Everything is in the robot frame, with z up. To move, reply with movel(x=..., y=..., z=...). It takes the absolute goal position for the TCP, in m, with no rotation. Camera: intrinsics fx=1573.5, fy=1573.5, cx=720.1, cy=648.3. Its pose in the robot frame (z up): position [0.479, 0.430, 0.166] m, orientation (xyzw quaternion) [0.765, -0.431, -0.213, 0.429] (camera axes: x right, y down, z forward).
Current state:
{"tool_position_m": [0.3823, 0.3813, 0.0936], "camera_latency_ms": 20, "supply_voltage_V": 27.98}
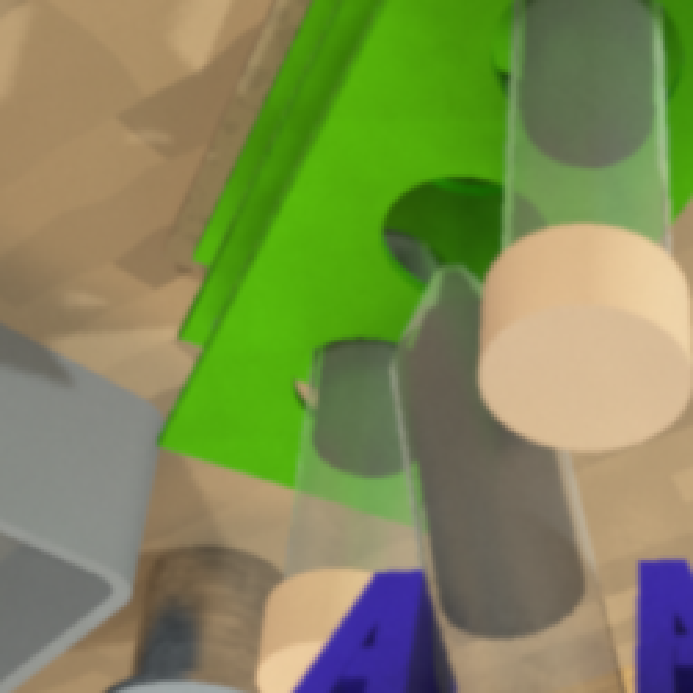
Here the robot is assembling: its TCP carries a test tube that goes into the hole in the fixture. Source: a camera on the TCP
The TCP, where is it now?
[0.3823, 0.3813, 0.0936]
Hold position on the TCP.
movel(x=0.3823, y=0.3813, z=0.0936)
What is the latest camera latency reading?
20 ms
